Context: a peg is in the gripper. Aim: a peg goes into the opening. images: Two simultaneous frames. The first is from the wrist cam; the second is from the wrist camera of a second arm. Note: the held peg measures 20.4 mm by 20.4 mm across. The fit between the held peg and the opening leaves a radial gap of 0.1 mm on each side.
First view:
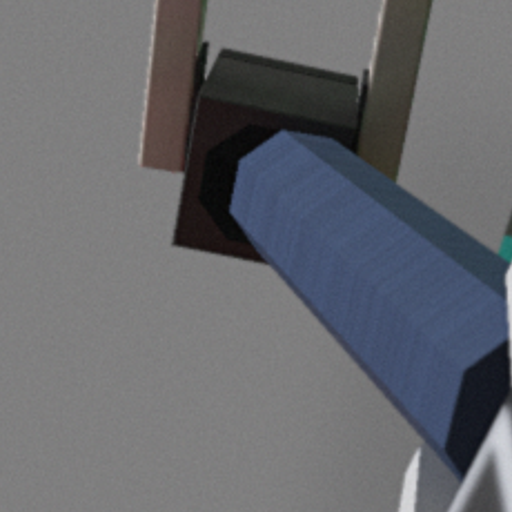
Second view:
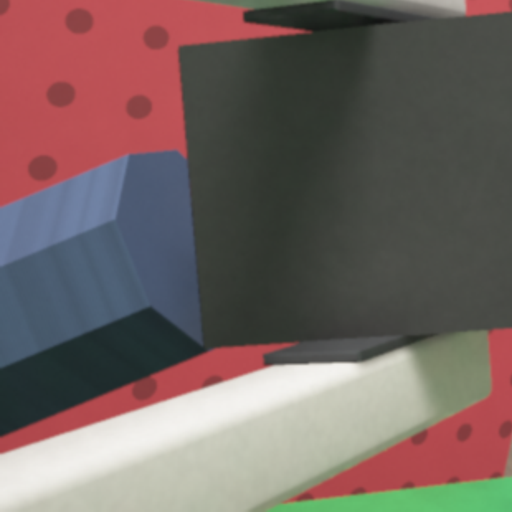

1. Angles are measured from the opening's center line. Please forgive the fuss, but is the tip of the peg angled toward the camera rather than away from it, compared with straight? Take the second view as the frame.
No
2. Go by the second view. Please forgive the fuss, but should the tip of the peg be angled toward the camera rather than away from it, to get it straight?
Yes
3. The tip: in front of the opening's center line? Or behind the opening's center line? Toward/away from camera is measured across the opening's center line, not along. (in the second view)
in front
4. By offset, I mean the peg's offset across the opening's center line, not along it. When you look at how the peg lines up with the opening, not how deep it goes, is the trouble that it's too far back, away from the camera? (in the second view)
No
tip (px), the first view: [294, 195]
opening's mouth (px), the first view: [262, 187]
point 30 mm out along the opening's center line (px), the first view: [249, 243]
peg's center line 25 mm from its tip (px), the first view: [339, 235]
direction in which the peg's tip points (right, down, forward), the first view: [-0.31, -0.31, 0.90]
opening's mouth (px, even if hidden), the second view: [271, 184]
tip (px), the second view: [192, 246]
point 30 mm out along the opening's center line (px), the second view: [0, 207]
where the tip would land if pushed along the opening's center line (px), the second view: [263, 240]
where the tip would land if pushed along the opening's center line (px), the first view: [296, 182]
